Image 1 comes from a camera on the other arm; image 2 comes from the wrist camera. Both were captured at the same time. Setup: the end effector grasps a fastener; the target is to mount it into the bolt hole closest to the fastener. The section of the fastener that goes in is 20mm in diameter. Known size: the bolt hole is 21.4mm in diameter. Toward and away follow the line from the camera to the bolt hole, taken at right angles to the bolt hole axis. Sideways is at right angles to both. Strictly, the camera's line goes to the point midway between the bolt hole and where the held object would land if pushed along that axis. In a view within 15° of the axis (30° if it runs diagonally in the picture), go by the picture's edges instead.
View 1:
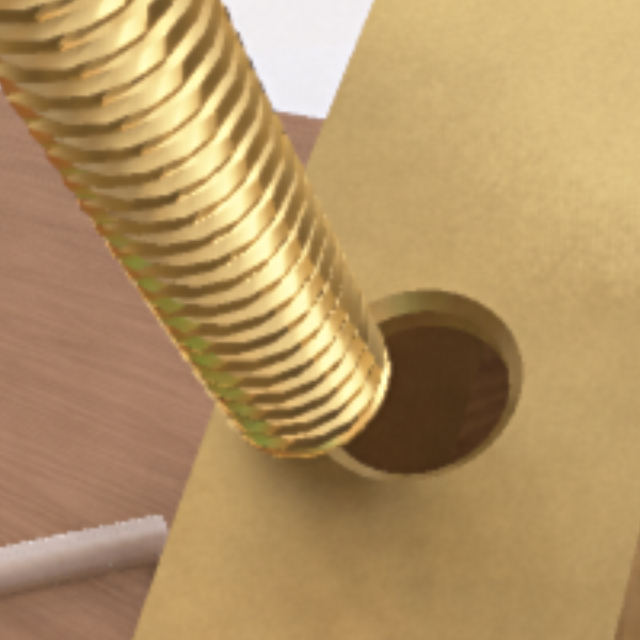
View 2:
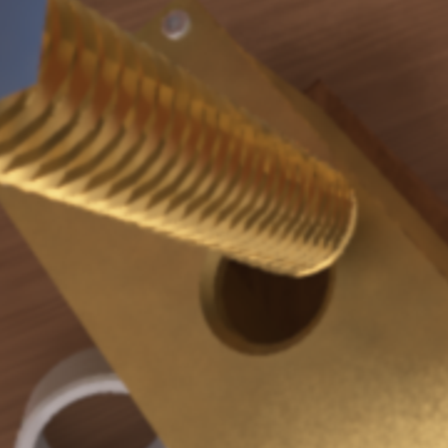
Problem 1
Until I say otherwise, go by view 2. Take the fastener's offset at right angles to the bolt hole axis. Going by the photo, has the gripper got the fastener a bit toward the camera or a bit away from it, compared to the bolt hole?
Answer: A bit toward the camera, 3 mm.
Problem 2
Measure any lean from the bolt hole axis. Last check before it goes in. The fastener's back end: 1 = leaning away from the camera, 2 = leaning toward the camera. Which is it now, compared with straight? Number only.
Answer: 1
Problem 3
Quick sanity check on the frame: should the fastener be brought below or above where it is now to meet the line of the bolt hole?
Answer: Below
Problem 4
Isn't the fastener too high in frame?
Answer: Yes
